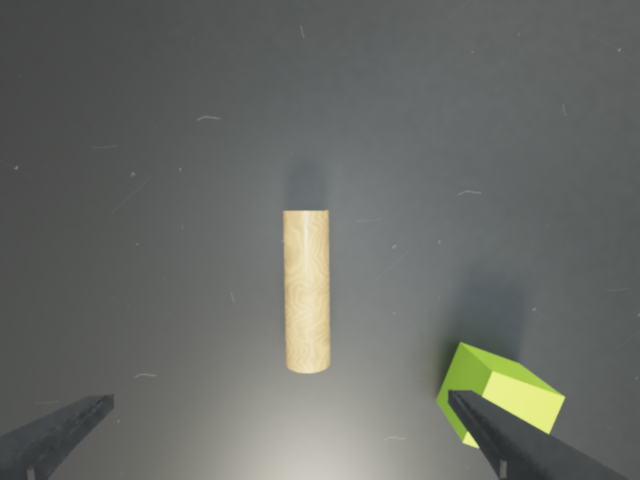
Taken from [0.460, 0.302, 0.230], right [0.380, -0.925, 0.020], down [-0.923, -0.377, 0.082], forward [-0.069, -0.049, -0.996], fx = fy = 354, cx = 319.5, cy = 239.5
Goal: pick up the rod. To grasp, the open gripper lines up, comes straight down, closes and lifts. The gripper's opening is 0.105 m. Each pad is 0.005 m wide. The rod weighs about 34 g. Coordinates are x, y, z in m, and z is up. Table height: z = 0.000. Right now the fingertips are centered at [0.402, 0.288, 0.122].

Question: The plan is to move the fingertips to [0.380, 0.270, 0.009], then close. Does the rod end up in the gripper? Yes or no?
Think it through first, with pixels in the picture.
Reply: Open fingertips: [228, 347] and [392, 345]
Their height above the table: 0.009 m
Way in: clear.
The fingers overlap it by 0.018 m from their tips.
Width at the pads: 0.027 m
Once gripped, the pads press on it head-on.
Weight: about 34 g
Center of mass: [307, 288], 0.038 m horizontally from the middle of where it's gripped
The pads can hold that.
Answer: Yes

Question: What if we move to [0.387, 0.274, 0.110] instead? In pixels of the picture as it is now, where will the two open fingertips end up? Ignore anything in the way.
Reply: [158, 436] and [454, 431]

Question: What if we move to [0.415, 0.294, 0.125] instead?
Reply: [105, 362] and [452, 358]
